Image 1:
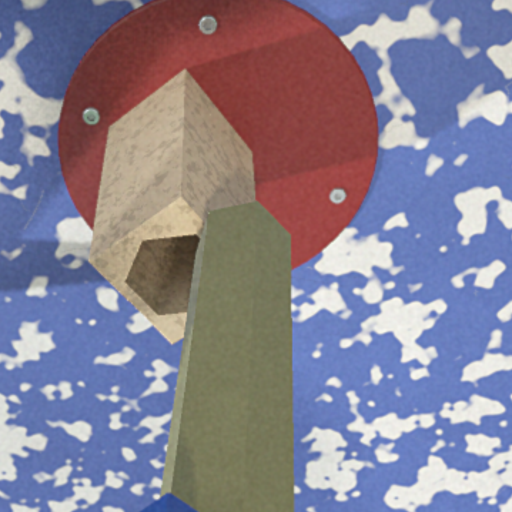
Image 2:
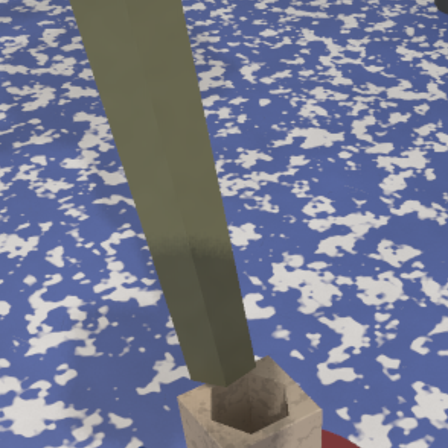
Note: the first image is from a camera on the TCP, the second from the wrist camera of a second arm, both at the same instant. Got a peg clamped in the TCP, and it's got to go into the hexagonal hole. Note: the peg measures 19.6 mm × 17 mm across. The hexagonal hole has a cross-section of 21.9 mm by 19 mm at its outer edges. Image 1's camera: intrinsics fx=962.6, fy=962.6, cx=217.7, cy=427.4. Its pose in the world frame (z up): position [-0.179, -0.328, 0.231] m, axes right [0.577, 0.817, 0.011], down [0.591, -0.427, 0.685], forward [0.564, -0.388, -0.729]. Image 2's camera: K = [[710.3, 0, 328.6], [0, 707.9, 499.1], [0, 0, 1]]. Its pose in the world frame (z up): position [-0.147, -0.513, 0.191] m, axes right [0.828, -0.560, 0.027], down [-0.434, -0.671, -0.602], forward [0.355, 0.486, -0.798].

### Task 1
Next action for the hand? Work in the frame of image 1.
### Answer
Tilt the peg's back end 4° right and 5° to the far side, pivoting on its tip. Twist it 7° clockwise, as seen from its back end. Move the peg 14 mm left and 8 mm to the far side. Then guide it straight in.
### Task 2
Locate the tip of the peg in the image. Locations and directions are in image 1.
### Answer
[242, 244]
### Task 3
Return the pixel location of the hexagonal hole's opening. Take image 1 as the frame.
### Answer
[176, 276]
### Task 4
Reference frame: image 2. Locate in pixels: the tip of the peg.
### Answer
[221, 360]
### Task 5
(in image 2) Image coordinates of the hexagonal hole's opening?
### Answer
[249, 402]
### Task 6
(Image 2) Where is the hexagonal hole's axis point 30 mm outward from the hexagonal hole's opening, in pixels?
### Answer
[240, 303]
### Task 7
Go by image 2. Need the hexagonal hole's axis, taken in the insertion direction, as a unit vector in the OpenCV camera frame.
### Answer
[-0.03, 0.60, 0.80]
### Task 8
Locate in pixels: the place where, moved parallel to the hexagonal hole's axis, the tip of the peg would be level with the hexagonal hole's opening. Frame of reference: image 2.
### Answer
[221, 363]
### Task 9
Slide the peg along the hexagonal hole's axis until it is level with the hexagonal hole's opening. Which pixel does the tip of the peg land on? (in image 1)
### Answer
[242, 241]
